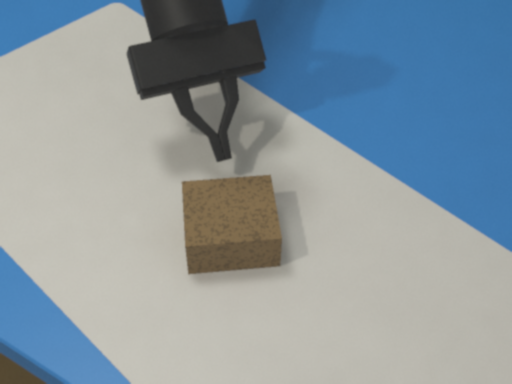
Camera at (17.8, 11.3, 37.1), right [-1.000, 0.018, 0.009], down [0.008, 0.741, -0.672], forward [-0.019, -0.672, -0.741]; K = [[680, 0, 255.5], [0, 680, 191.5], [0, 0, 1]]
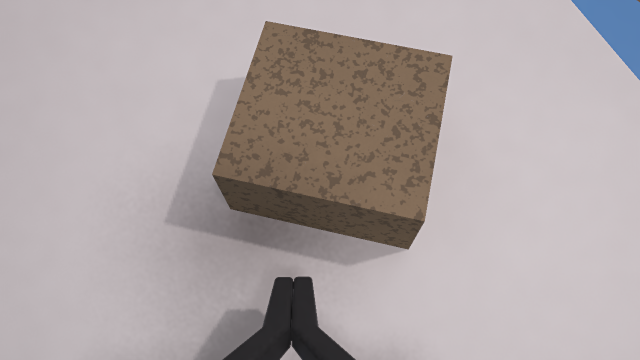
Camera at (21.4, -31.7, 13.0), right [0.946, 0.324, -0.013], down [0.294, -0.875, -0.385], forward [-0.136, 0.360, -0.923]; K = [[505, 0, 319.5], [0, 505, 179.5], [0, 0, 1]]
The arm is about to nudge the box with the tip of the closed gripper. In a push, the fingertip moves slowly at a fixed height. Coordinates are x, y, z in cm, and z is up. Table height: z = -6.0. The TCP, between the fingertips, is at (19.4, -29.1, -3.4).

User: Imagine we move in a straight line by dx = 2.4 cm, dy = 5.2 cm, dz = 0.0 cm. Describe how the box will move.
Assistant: It slides, and turns counterclockwise by about 30° (seen from above).

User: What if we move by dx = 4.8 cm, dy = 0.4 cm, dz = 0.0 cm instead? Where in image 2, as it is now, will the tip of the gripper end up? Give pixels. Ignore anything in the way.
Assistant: (442, 327)

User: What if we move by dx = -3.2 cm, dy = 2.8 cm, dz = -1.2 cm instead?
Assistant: (240, 195)

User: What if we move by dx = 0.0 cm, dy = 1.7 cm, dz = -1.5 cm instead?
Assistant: (312, 251)

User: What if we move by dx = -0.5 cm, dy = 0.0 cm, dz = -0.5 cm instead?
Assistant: (279, 286)
